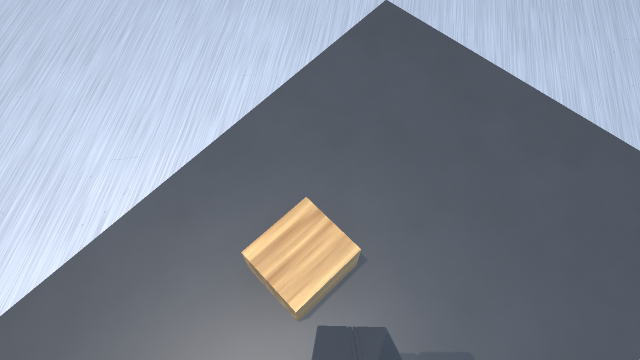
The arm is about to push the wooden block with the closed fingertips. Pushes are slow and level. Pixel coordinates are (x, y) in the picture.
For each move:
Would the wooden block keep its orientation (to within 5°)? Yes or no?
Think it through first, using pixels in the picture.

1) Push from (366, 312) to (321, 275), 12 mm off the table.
Center of mass: (302, 259)
Looking along the push, its line passes 1 mm right of the center of mass.
That leaves almost no lever to turn it.
Answer: Yes
